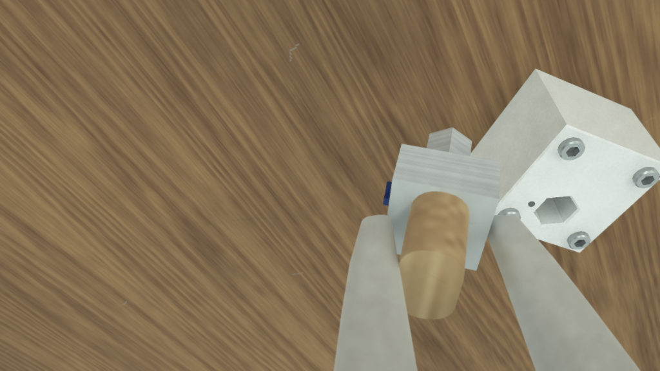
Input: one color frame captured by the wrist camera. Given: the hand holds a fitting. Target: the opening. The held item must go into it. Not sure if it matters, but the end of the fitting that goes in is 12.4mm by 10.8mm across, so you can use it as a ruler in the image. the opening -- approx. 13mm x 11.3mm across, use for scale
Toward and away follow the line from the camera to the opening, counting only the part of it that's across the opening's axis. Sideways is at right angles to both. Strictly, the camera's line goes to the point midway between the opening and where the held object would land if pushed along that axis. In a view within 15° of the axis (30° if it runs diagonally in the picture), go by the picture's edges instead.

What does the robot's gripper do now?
Tilt the fitting's tail end 13° to the right and 8° further from the camera, pivoting on its leading end. Turn it 21° clockwise, as seen from its tail end. Move the fitting 20.7 mm to the right and 41.9 mm further from the camera. Then guide it straight in.
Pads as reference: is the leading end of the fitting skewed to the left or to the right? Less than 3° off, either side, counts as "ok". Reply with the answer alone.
Right
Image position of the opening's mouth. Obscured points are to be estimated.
(556, 211)
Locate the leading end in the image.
(448, 145)
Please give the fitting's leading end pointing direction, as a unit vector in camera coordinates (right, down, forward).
[0.24, -0.63, 0.74]
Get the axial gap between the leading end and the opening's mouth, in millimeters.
4.1
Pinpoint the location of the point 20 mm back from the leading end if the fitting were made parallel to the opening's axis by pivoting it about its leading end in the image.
(463, 198)
